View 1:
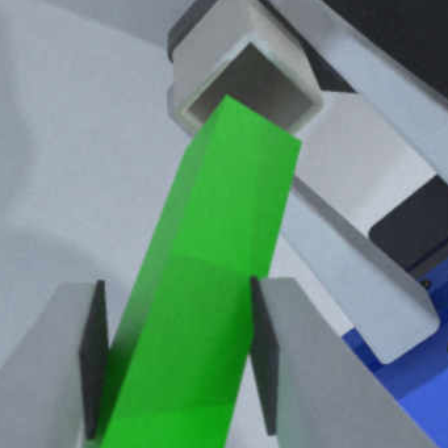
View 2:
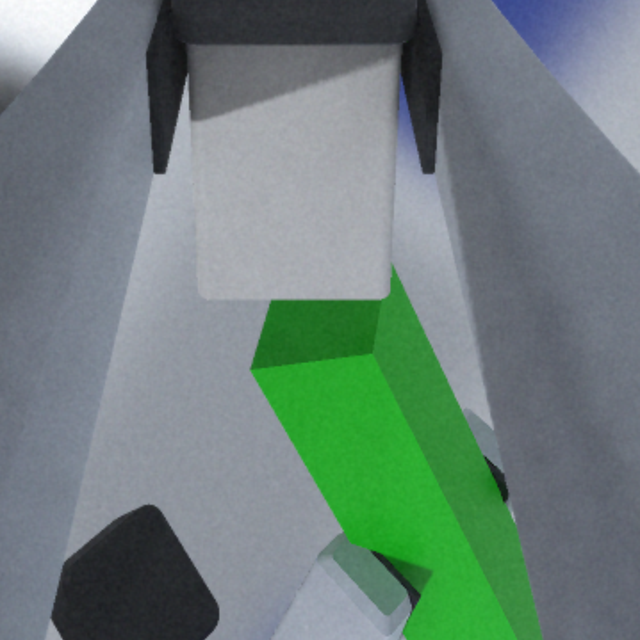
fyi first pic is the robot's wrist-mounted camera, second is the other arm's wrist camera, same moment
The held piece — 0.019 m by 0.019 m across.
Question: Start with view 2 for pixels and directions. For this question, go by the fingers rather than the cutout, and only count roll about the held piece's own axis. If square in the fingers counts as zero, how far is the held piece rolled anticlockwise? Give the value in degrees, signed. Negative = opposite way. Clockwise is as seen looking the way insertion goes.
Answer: -27.7
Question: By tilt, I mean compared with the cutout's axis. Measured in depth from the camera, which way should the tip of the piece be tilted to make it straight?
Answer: Away from the camera
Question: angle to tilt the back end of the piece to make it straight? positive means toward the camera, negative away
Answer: +1.9°
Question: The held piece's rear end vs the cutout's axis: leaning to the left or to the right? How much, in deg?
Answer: 22.6 degrees right
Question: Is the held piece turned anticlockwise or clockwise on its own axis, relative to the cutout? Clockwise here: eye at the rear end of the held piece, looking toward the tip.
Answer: anticlockwise
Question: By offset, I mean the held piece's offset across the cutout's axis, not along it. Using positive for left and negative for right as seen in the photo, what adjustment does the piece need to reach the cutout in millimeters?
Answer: +4.1 mm
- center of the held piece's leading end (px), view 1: (241, 145)
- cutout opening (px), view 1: (249, 108)
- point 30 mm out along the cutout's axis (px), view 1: (263, 171)
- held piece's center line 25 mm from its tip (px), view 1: (215, 229)
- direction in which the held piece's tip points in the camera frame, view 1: [0.26, -0.80, 0.54]
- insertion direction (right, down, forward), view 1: [-0.01, -0.64, 0.77]
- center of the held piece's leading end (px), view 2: (321, 311)
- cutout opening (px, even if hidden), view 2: (294, 241)
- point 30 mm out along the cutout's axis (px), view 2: (294, 399)
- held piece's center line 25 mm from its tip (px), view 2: (380, 424)
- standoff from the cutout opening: 12.6 mm
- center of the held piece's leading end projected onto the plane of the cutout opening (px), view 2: (322, 241)
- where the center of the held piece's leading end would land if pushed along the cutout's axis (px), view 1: (237, 121)
